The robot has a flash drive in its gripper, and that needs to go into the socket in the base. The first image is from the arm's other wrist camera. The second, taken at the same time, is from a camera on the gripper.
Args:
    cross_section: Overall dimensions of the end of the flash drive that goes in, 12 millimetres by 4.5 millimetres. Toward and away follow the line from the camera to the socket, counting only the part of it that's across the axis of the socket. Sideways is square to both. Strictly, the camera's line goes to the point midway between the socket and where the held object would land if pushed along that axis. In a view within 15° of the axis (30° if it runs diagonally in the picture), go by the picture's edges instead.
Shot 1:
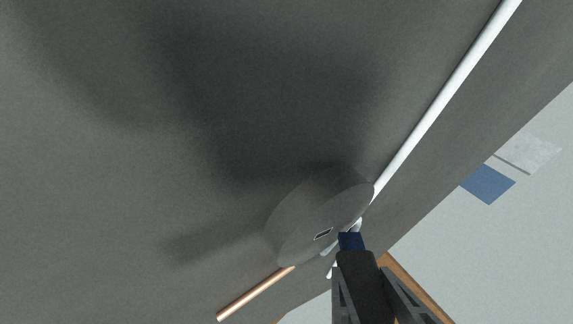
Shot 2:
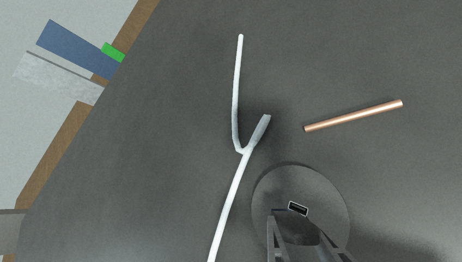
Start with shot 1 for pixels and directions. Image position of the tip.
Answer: (348, 234)
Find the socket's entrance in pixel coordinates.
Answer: (323, 233)
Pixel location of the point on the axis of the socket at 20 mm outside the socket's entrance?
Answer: (348, 264)
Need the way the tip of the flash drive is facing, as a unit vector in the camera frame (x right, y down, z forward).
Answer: [0.01, -0.59, 0.81]
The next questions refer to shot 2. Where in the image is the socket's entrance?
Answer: (297, 208)
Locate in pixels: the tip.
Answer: (279, 212)
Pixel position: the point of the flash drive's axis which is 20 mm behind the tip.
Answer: (288, 220)
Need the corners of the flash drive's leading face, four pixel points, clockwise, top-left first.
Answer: (271, 208), (288, 208), (288, 215), (271, 215)
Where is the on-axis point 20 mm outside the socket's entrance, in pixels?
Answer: (289, 209)
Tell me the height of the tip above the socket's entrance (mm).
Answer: 8 mm
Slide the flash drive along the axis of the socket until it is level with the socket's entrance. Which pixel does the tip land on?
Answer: (283, 211)
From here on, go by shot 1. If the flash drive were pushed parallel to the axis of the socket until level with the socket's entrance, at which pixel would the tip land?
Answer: (338, 222)
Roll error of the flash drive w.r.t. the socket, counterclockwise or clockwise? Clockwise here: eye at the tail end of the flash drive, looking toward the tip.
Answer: counterclockwise
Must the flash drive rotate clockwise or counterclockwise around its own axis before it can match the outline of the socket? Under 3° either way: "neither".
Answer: clockwise
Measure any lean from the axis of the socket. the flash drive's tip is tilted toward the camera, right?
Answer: no
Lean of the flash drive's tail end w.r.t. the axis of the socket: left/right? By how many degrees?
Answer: left, 24.0°
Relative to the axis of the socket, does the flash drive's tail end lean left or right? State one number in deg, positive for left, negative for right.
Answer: +24.0
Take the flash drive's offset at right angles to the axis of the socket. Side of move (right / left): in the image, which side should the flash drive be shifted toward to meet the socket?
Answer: Left
